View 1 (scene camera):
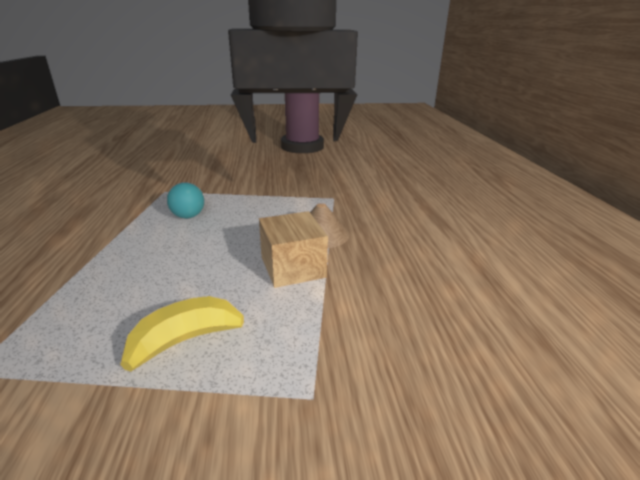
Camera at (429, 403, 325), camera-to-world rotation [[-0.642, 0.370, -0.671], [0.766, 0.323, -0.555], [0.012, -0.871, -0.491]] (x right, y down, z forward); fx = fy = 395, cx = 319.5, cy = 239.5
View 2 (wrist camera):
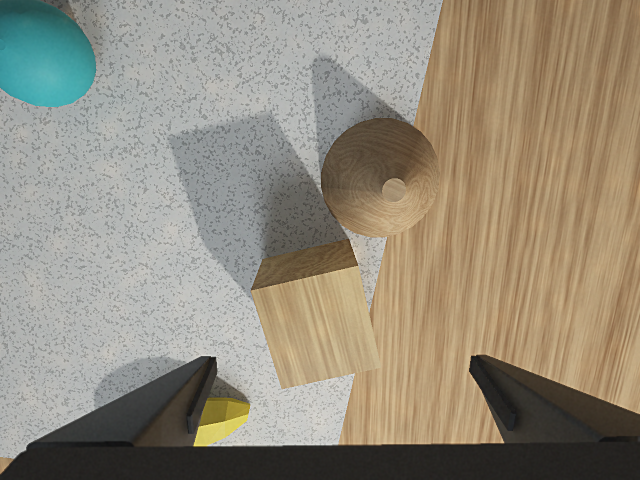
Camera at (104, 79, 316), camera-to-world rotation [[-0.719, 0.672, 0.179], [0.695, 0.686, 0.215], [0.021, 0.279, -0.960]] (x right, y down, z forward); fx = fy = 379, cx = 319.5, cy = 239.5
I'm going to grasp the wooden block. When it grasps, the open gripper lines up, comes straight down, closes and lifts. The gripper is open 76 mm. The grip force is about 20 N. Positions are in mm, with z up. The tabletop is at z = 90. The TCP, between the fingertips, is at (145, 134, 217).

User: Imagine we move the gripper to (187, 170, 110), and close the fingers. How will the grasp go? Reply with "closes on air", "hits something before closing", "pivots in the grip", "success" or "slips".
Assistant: success
